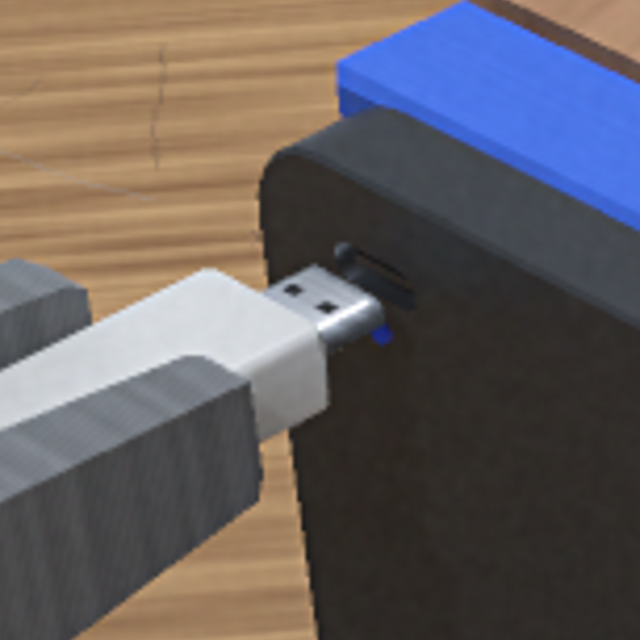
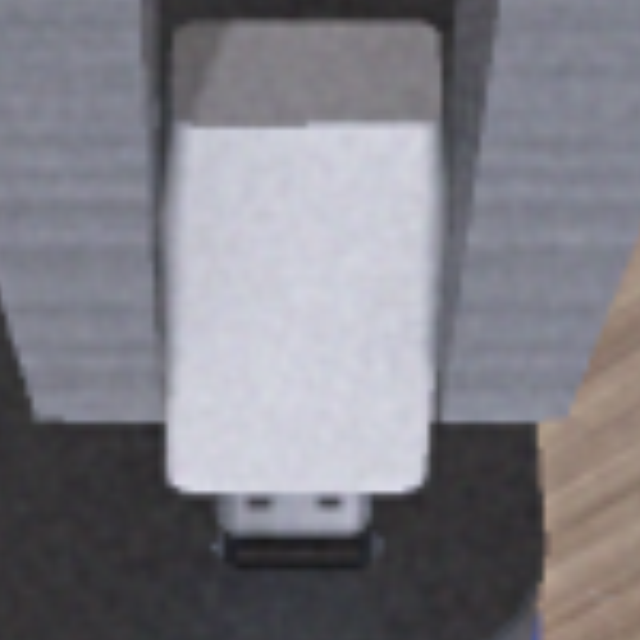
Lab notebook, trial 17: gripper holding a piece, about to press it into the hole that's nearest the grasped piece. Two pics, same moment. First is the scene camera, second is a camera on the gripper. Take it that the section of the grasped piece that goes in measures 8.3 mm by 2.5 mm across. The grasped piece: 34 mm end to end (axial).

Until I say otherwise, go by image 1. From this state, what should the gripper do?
It's lined up and straight, so push it straight in.
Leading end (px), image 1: (349, 294)
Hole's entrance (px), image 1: (375, 276)
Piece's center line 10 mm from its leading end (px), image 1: (235, 353)
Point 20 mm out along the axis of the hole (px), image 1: (146, 394)
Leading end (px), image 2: (292, 517)
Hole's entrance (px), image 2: (298, 545)
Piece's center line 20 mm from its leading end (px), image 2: (299, 282)
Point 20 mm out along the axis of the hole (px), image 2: (306, 318)
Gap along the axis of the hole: 3 mm
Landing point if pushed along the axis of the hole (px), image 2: (291, 544)
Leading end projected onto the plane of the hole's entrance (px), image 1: (378, 279)
